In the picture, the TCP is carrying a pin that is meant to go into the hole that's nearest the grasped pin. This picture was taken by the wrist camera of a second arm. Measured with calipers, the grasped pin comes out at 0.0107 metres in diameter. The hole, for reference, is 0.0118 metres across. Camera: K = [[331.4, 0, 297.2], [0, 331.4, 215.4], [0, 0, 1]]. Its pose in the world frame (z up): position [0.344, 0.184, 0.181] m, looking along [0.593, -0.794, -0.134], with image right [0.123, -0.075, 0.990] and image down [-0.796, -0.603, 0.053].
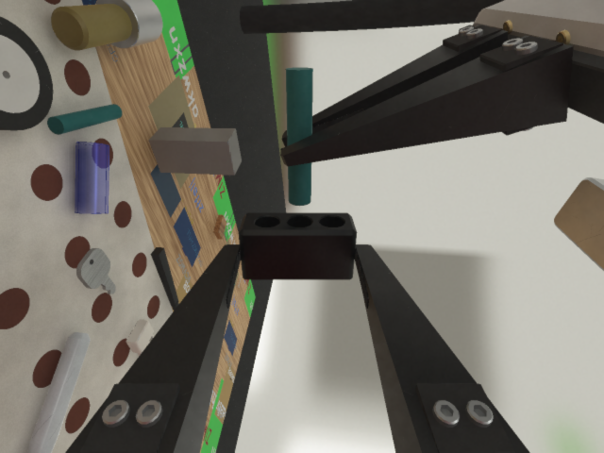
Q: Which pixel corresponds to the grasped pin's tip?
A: [299, 200]
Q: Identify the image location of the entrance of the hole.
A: [299, 221]
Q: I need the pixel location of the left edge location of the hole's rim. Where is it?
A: [287, 221]
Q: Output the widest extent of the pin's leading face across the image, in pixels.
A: 22 px
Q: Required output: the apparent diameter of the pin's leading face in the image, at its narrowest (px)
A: 10 px
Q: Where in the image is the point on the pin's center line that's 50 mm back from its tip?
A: [299, 89]
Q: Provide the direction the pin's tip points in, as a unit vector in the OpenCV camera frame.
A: [0.01, 0.87, 0.48]
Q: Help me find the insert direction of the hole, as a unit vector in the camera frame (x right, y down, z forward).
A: [0.00, 0.89, 0.45]
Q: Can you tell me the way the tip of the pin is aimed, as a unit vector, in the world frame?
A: [-0.41, -0.91, -0.01]
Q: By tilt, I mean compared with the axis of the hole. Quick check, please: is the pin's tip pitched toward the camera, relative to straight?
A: No
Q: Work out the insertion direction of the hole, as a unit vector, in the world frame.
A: [-0.45, -0.90, -0.01]
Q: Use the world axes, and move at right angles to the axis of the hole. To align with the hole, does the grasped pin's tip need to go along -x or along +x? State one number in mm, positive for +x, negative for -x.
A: -4
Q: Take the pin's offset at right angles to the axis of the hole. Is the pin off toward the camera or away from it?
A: away
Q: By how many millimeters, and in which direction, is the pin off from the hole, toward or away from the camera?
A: 5 mm away from the camera
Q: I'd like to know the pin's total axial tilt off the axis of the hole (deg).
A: 2 degrees
